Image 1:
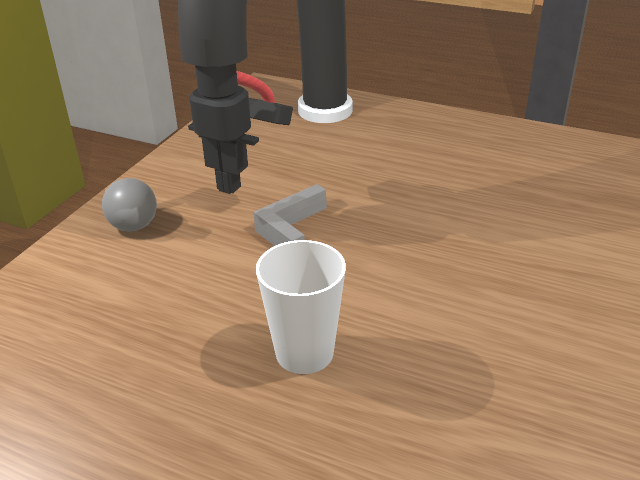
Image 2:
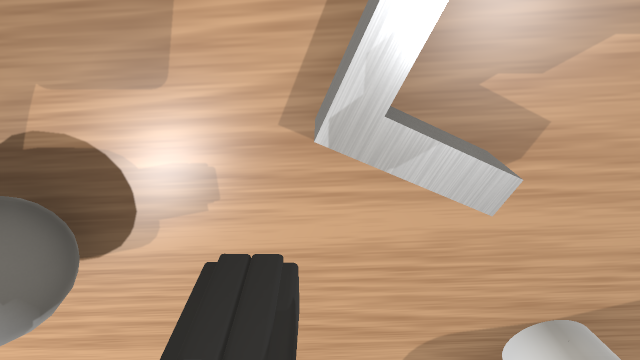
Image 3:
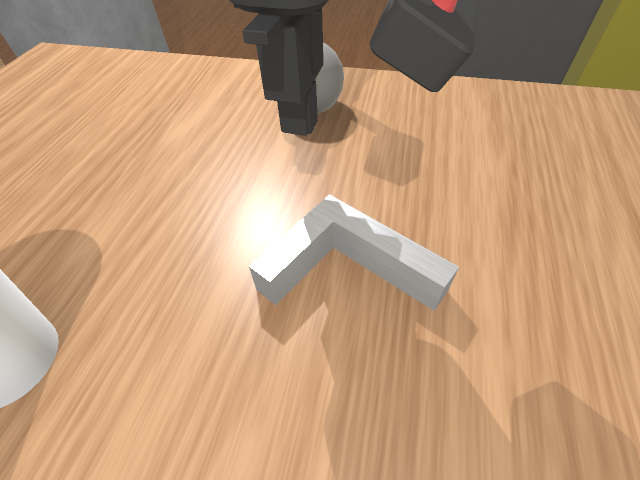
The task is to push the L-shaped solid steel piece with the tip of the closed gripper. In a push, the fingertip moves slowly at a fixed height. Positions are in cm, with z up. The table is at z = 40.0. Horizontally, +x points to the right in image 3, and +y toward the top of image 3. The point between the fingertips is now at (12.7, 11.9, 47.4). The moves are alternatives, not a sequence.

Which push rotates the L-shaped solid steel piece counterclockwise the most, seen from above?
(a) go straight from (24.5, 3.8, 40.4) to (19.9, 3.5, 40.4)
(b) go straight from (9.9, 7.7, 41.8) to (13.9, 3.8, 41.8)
(b)

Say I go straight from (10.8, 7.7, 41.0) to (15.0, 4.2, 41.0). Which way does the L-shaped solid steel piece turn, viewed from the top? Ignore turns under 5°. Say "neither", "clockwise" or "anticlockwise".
anticlockwise

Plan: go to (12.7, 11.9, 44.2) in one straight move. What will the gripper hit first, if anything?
Nothing
